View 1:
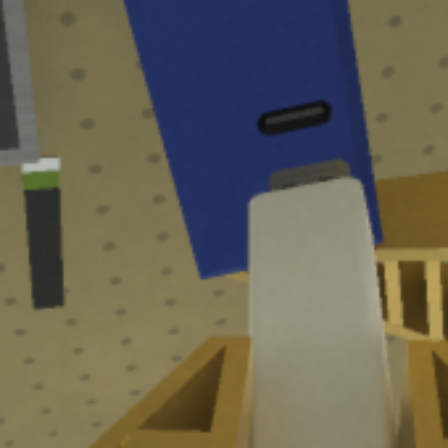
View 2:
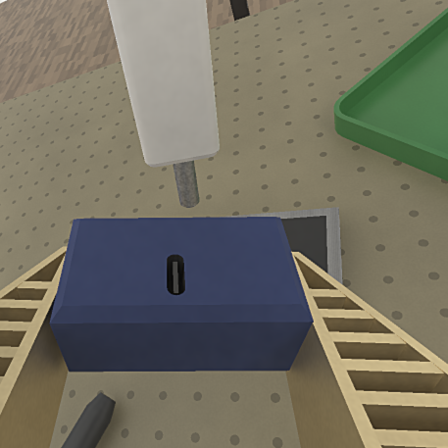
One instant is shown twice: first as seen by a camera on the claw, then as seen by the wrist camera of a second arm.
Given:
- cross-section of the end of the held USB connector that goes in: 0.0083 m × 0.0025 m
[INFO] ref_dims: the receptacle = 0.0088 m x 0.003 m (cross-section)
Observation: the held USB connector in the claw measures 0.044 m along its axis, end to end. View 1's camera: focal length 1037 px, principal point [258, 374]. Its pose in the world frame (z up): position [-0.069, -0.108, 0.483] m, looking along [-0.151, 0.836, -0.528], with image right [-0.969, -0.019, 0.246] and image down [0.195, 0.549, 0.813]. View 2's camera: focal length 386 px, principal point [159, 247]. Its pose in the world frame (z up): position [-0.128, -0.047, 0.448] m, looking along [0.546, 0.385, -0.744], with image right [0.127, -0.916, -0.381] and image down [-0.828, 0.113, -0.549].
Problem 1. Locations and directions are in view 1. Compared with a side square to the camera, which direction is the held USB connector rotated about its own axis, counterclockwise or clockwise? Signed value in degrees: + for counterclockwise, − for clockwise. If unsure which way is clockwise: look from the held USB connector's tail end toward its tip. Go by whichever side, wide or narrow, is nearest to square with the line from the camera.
8

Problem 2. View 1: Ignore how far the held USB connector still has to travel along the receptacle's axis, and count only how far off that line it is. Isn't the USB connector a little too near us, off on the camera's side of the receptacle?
Yes

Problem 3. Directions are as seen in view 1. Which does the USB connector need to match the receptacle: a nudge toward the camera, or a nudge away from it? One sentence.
It needs a nudge away from the camera.

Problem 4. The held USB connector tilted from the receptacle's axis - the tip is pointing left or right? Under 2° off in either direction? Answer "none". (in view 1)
right

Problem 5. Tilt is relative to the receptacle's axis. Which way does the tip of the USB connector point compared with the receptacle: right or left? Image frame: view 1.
Right

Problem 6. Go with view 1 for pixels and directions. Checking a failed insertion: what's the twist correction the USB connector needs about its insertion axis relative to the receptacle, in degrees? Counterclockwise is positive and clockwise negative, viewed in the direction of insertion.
-2°

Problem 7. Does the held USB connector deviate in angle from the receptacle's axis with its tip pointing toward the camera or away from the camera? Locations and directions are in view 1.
toward

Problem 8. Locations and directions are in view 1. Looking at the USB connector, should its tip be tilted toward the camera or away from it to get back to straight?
away
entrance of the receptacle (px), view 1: [294, 118]
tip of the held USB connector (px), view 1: [308, 173]
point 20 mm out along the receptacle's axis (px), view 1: [313, 198]
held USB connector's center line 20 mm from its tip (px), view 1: [317, 311]
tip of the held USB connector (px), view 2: [188, 190]
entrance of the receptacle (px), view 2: [175, 273]
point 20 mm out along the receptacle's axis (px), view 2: [178, 173]
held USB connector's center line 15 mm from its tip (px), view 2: [168, 73]
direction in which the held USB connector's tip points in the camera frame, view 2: [0.19, 0.74, 0.64]
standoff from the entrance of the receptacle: 17 mm
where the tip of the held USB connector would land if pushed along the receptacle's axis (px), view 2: [183, 273]
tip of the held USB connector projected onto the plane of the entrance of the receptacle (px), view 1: [293, 107]
